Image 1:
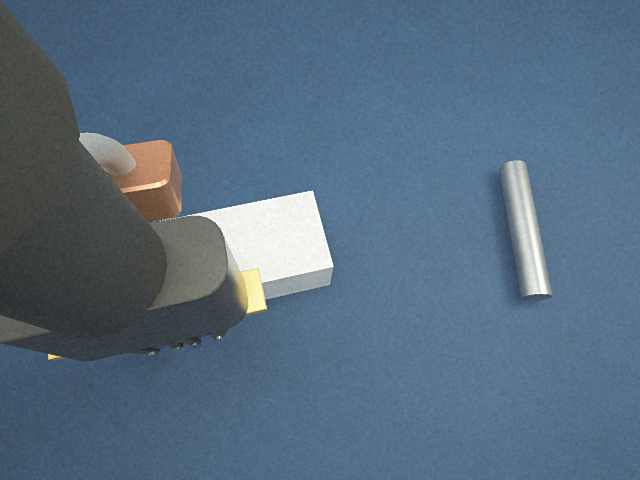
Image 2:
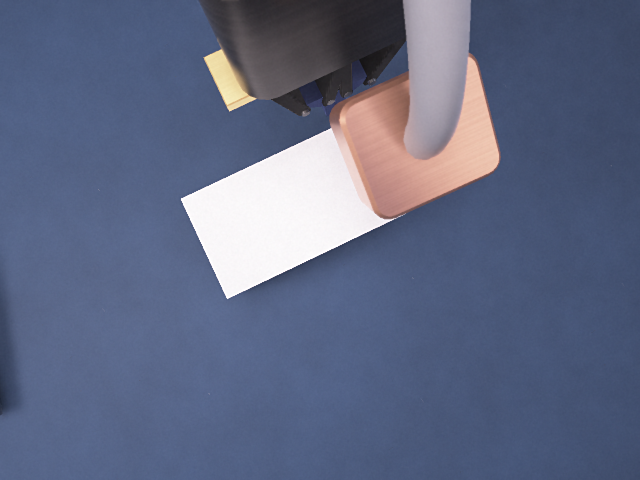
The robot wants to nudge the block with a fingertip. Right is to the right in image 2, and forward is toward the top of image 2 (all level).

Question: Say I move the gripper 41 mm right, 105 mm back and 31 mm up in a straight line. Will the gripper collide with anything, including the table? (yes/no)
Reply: yes
